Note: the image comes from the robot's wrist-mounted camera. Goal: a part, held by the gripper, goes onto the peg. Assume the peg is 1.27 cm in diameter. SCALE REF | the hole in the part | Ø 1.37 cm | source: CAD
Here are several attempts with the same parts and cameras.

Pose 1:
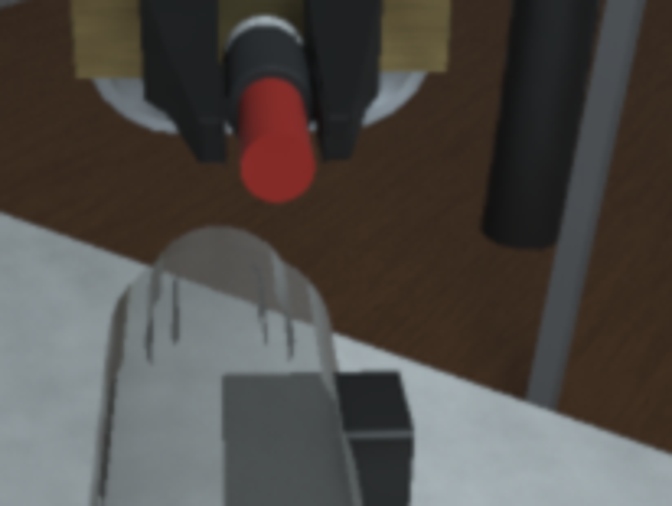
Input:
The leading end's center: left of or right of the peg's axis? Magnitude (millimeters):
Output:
left, 10.9 mm
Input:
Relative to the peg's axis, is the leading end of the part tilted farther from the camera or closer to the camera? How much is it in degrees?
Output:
closer, 2°
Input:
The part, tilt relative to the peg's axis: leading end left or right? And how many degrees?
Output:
0°
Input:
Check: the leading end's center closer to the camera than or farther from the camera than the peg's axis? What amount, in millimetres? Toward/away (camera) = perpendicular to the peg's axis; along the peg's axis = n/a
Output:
farther, 5.7 mm

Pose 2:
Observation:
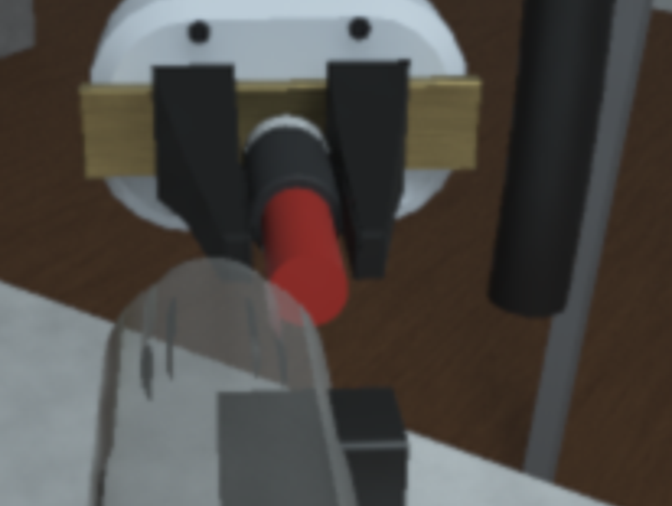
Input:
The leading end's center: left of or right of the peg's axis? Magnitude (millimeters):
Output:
left, 15.6 mm
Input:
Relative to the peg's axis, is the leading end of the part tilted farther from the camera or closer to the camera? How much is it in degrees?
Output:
0°
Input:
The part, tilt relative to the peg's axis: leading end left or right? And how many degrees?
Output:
left, 1°

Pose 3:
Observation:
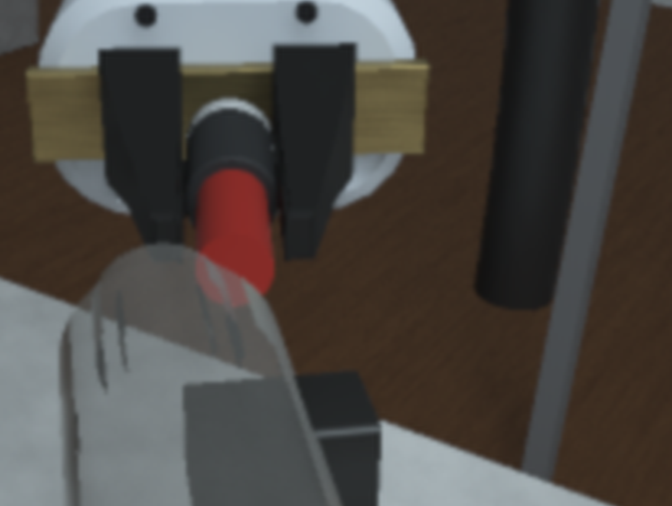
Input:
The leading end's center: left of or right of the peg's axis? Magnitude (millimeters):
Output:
left, 11.5 mm
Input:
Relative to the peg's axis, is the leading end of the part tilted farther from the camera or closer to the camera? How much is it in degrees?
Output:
closer, 2°
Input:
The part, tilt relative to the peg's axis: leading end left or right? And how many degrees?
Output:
left, 7°
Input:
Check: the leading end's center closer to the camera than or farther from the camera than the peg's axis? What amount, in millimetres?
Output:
farther, 1.0 mm

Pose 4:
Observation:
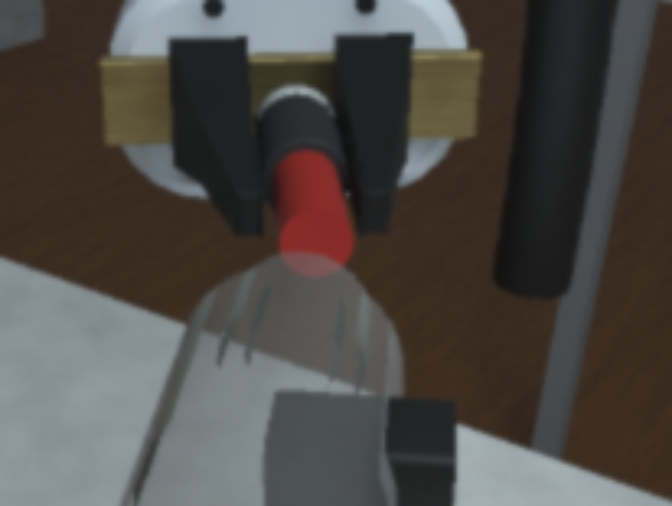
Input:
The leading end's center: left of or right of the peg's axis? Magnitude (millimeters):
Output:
left, 4.3 mm
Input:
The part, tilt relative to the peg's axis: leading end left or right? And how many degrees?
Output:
right, 9°
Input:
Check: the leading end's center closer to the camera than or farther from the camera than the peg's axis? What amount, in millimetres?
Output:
closer, 0.9 mm

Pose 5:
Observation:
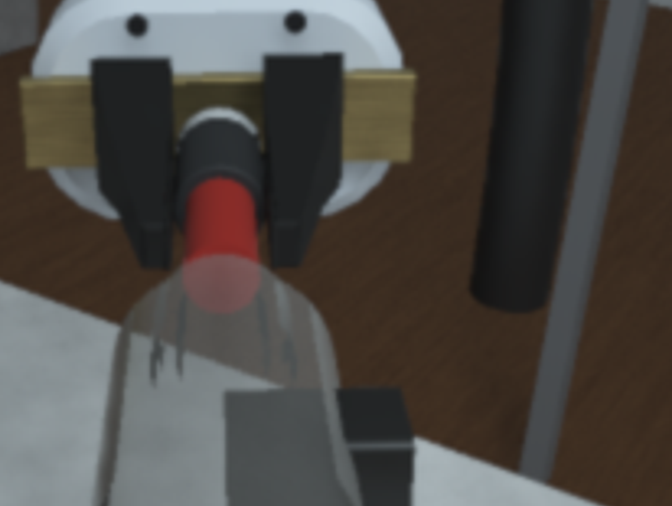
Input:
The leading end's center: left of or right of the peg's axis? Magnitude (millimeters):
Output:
0.0 mm
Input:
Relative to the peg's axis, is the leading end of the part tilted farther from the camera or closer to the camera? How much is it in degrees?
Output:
0°
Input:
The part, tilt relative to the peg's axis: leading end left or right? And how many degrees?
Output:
0°
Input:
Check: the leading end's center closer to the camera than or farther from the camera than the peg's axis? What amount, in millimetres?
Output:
0.0 mm

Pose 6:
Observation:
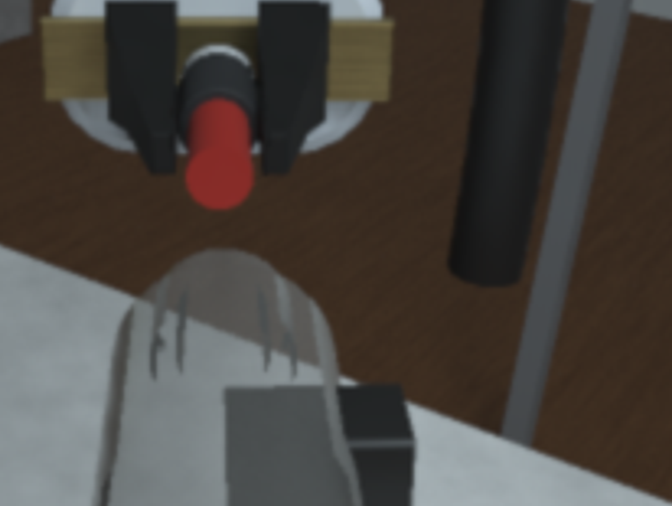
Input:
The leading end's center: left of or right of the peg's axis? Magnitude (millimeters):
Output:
0.0 mm
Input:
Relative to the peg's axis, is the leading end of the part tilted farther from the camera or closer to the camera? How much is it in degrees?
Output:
closer, 1°
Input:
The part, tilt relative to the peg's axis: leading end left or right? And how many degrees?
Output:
0°
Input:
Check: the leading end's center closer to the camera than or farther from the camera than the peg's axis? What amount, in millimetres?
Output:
farther, 1.9 mm

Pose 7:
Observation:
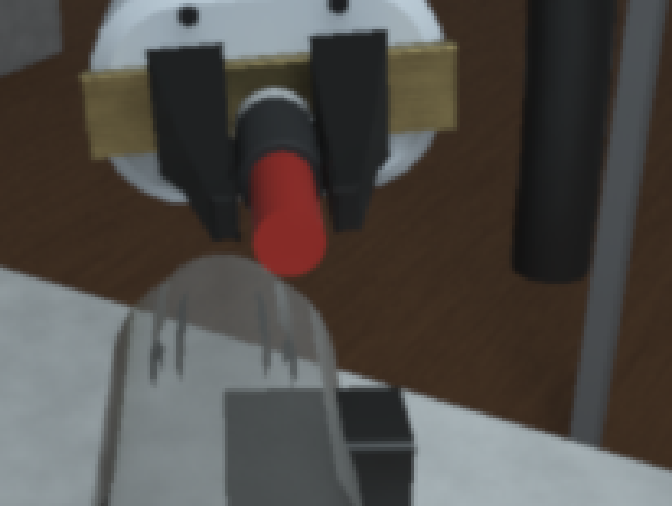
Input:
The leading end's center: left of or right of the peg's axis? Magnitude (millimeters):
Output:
left, 12.0 mm
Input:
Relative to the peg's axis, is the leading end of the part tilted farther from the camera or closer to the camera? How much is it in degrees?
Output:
0°
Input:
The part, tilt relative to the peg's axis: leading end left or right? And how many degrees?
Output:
0°
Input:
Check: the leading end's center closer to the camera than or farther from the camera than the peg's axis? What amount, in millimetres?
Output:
closer, 1.6 mm

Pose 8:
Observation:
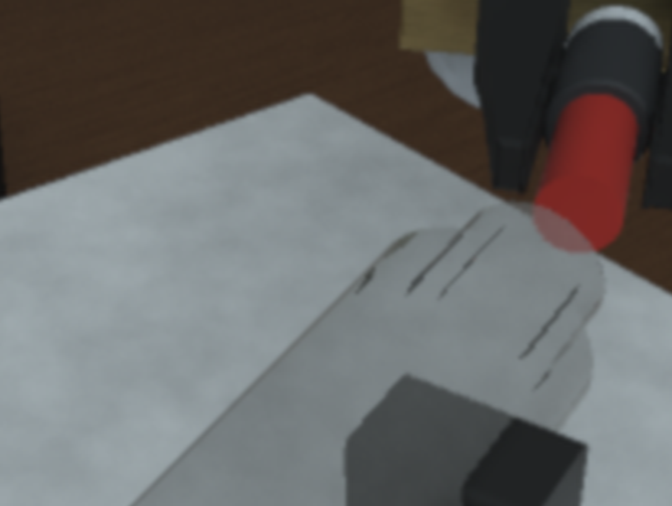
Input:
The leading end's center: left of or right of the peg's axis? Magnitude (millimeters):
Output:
left, 4.4 mm
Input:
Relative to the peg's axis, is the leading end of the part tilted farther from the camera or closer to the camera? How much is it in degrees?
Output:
closer, 8°
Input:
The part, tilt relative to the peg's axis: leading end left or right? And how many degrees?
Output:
right, 17°
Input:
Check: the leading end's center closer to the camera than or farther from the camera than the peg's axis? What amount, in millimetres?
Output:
farther, 1.5 mm
